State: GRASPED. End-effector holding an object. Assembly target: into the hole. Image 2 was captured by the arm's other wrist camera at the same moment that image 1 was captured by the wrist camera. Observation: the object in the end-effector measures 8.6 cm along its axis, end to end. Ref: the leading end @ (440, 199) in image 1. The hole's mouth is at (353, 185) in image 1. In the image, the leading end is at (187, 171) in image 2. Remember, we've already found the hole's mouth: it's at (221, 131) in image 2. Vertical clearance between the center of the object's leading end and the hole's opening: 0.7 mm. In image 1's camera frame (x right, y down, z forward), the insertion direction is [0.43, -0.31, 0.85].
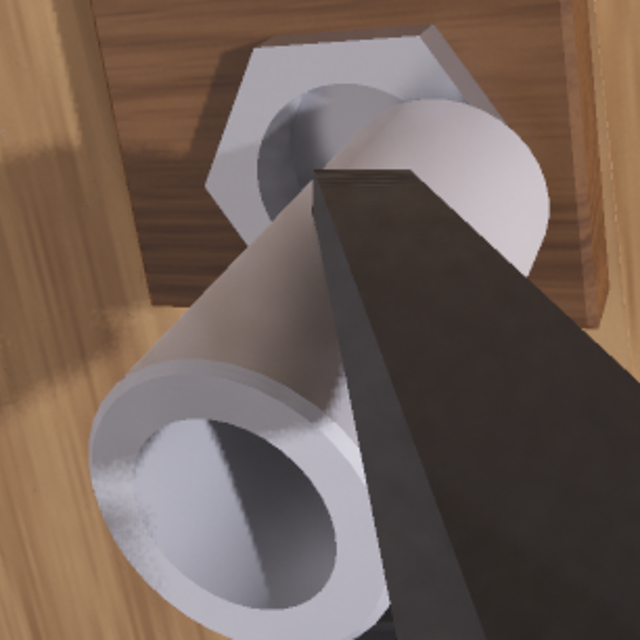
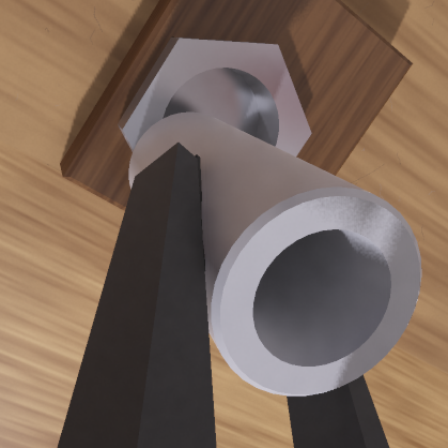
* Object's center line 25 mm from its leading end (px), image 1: (398, 262)
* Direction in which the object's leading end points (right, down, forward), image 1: [0.43, -0.34, 0.83]
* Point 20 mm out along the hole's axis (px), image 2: (245, 145)
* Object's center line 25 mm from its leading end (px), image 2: (211, 194)
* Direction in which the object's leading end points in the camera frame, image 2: [-0.22, -0.28, 0.93]
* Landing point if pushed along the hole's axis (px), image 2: (187, 171)
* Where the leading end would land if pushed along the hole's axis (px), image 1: (441, 197)
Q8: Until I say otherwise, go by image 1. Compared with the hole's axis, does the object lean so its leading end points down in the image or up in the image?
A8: Up
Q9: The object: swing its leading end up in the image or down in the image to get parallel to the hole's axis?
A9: Down
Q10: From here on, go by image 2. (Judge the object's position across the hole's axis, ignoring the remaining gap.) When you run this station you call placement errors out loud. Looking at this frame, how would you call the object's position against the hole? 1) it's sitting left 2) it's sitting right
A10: 1
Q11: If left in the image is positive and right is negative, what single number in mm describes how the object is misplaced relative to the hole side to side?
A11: +10.8 mm
